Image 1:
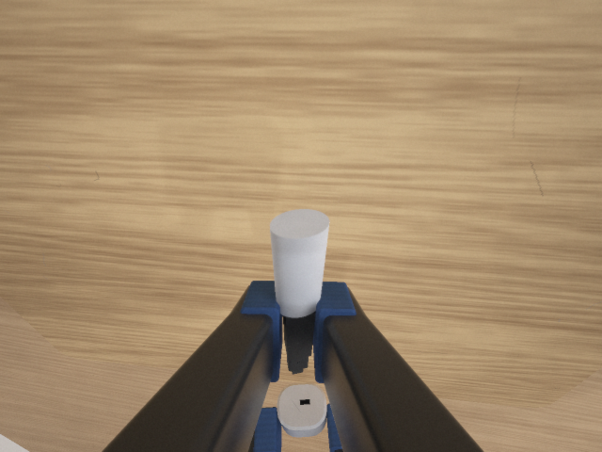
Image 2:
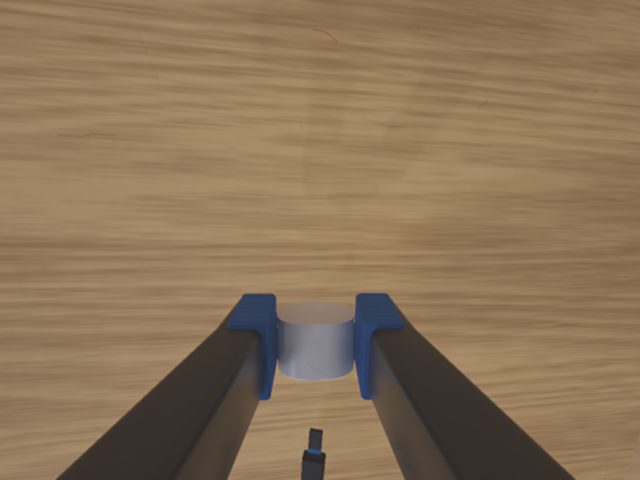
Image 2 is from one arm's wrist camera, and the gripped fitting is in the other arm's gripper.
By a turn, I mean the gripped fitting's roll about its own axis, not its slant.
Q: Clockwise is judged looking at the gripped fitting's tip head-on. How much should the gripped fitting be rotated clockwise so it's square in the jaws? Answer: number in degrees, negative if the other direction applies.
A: -12
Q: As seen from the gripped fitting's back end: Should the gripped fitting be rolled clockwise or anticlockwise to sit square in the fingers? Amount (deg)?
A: 12° clockwise
